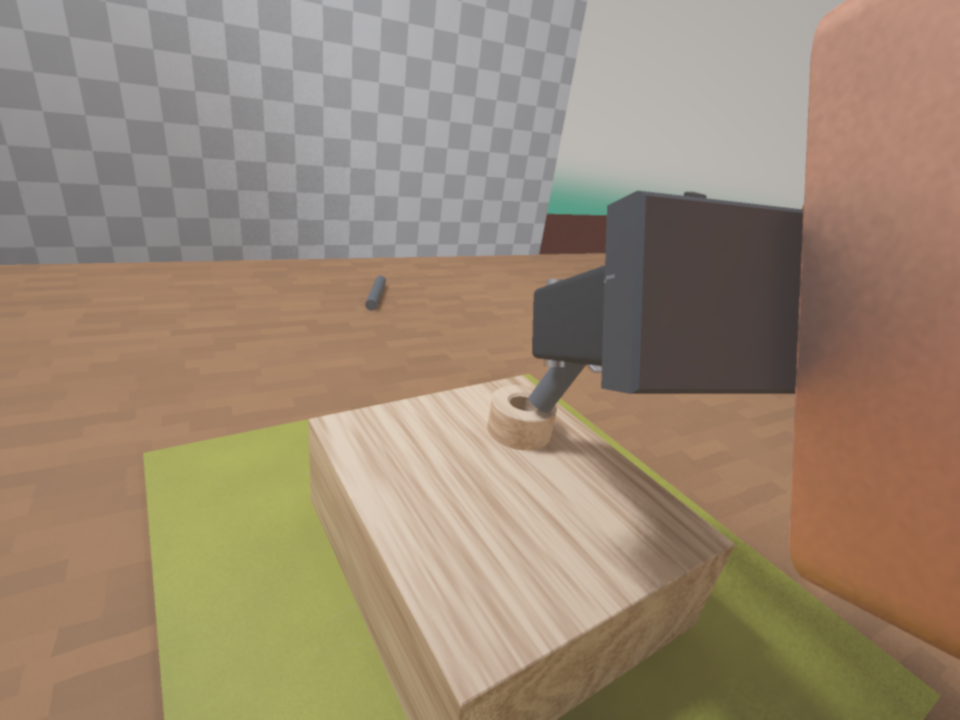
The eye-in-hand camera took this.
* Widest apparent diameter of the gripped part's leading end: 26 px
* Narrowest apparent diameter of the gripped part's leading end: 10 px
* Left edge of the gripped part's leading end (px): (528, 397)
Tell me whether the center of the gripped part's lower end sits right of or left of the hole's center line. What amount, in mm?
Right, 4.7 mm
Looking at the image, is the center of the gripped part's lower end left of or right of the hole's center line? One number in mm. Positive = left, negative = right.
-4.7
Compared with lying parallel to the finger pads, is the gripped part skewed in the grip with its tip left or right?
Left
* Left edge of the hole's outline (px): (510, 398)
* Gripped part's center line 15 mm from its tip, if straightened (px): (548, 362)
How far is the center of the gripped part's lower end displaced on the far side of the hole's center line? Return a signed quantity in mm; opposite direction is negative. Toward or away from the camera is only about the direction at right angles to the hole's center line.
-3.8
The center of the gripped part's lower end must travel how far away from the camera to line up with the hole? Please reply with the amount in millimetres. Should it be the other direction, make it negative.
3.8
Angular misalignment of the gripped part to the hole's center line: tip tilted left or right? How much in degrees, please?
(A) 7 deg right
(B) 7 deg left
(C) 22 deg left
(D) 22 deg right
C
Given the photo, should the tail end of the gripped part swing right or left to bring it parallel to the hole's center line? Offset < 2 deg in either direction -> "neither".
Left
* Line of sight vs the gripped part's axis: 67 deg
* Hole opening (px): (524, 401)
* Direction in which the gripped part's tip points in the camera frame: [-0.50, 0.77, 0.40]
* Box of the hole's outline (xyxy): [510, 393, 539, 409]
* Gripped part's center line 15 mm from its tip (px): (566, 367)
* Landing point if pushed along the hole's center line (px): (537, 410)
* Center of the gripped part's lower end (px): (539, 404)
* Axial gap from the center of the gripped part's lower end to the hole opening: 2.6 mm
